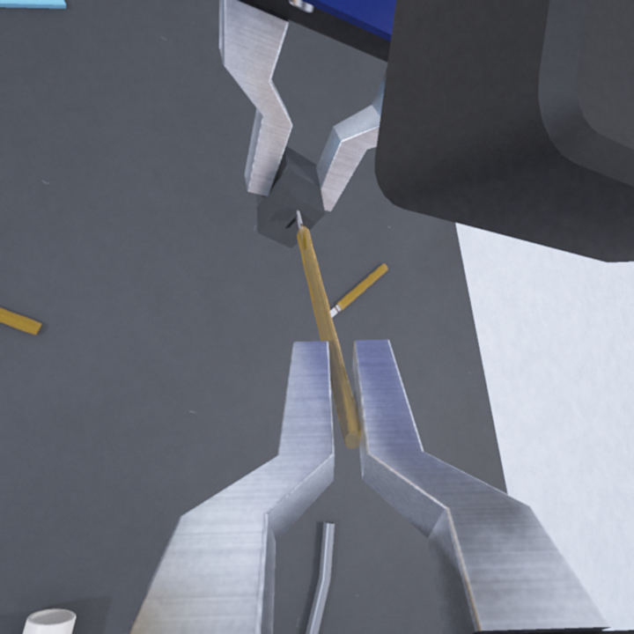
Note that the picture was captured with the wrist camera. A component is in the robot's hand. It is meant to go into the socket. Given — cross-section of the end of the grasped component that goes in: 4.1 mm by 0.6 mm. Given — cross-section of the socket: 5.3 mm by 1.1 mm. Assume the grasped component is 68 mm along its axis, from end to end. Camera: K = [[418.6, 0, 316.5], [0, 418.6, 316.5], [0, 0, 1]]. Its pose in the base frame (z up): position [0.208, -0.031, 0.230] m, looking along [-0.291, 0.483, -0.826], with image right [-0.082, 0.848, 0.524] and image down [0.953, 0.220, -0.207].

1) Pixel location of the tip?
(298, 215)
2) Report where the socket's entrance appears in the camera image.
(291, 223)
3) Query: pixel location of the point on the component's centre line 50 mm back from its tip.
(332, 354)
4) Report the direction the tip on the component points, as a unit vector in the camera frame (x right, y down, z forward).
[-0.16, -0.70, 0.69]
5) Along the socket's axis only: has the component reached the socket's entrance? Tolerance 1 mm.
yes
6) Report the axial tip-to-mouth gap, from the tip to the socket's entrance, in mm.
0.8 mm
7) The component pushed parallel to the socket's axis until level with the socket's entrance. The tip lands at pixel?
(298, 214)
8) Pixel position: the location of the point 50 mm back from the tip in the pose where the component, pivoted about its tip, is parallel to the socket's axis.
(318, 379)
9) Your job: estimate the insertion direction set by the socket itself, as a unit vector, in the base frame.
[-0.93, 0.00, -0.36]
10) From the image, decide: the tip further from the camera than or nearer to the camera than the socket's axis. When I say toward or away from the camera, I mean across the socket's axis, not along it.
nearer
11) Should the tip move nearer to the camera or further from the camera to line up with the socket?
further
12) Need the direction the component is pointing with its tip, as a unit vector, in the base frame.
[-0.86, 0.04, -0.51]
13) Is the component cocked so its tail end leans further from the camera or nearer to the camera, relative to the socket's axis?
nearer
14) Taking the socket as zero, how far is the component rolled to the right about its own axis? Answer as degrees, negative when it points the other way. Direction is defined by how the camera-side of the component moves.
-37.9
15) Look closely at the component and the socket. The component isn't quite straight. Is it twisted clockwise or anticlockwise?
anticlockwise
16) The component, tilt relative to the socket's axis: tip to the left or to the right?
left
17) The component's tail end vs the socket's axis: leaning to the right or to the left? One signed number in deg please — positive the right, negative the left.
3.6
